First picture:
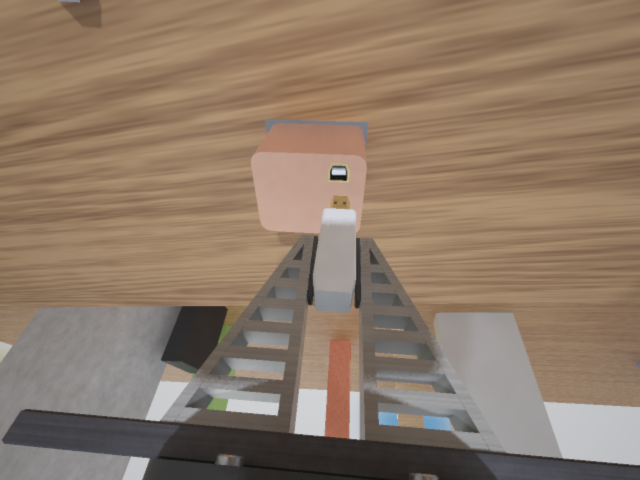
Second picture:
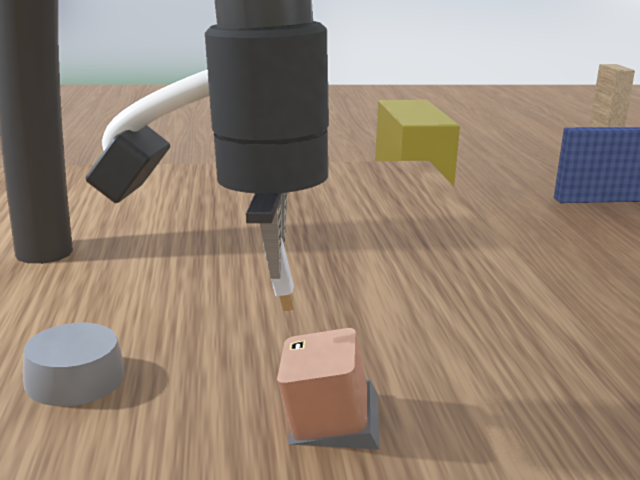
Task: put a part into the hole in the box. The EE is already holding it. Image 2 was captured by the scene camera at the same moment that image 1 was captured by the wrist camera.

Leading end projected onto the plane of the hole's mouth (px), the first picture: [341, 173]
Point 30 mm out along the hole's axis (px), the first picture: [336, 207]
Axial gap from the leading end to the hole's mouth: 26.5 mm
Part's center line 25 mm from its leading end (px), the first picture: [337, 242]
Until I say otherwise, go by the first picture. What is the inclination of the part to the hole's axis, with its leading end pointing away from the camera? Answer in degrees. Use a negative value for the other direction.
0
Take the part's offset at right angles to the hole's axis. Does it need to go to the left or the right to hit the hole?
left
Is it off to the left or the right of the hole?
right
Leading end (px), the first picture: [340, 203]
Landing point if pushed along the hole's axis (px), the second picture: [297, 344]
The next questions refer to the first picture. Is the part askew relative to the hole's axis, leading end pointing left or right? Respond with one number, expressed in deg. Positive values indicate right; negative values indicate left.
1
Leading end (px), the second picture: [289, 308]
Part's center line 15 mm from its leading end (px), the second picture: [283, 287]
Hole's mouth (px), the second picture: [297, 345]
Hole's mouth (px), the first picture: [338, 173]
